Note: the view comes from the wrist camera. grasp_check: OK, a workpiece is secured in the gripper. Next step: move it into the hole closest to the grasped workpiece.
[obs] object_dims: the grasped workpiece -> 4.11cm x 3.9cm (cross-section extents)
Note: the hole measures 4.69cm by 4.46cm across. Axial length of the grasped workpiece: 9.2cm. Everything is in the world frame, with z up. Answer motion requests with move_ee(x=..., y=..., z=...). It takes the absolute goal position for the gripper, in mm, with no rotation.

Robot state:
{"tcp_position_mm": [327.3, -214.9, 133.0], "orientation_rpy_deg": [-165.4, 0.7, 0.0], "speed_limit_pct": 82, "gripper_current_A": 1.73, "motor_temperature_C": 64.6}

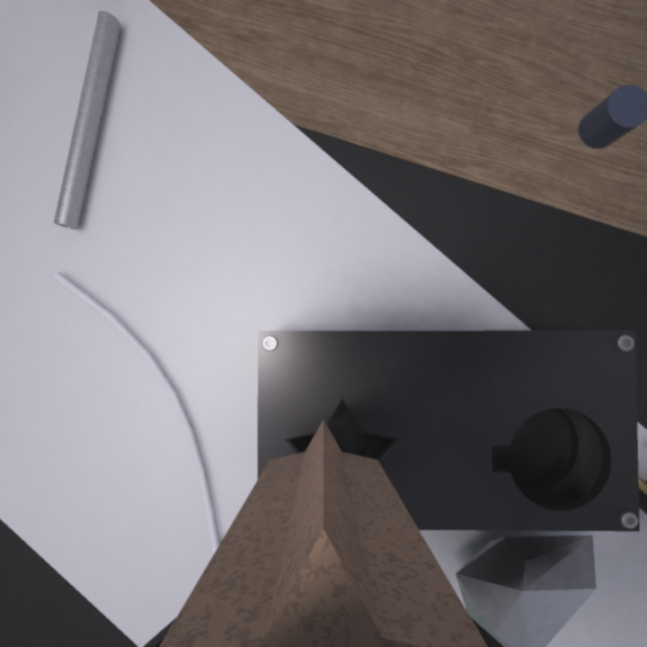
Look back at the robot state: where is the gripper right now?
[327.3, -214.9, 133.0]

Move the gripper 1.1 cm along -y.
move_ee(x=327.3, y=-225.9, z=133.0)
